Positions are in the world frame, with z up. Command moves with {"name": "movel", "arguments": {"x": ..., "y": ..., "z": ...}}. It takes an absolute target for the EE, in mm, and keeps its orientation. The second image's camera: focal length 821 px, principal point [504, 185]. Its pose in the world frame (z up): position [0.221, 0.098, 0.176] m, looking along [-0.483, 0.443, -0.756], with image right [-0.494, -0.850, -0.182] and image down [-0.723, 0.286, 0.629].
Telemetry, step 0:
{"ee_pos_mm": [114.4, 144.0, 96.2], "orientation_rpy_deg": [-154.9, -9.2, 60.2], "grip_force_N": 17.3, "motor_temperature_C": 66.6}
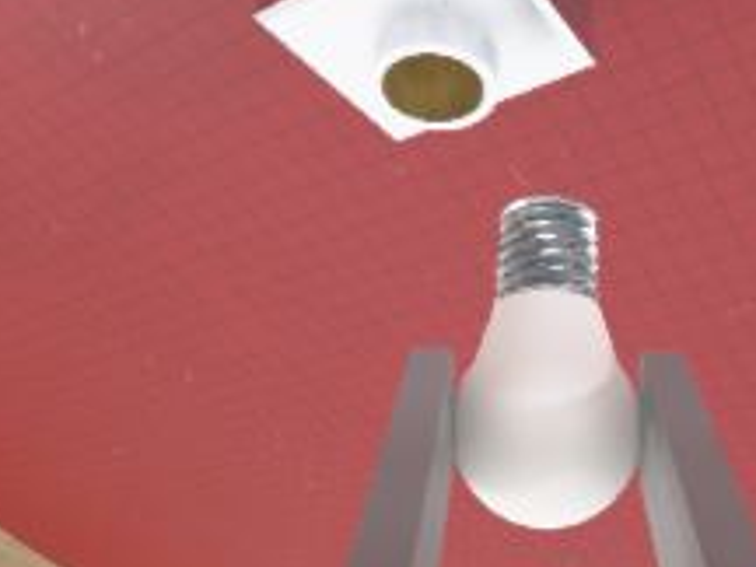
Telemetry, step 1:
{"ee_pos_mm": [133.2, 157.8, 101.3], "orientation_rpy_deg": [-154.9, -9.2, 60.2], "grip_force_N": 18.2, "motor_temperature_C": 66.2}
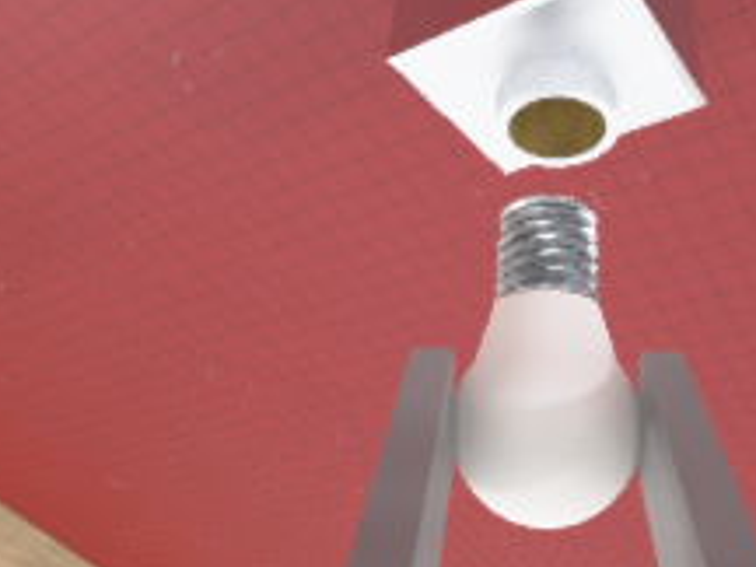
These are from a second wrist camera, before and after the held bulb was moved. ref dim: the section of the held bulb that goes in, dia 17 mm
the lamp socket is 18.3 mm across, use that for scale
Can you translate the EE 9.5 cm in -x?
{"name": "movel", "arguments": {"x": 38.2, "y": 157.8, "z": 101.3}}

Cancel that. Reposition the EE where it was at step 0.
{"name": "movel", "arguments": {"x": 114.4, "y": 144.0, "z": 96.2}}

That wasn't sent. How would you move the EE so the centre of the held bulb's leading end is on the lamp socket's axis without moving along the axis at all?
{"name": "movel", "arguments": {"x": 133.5, "y": 155.6, "z": 101.4}}
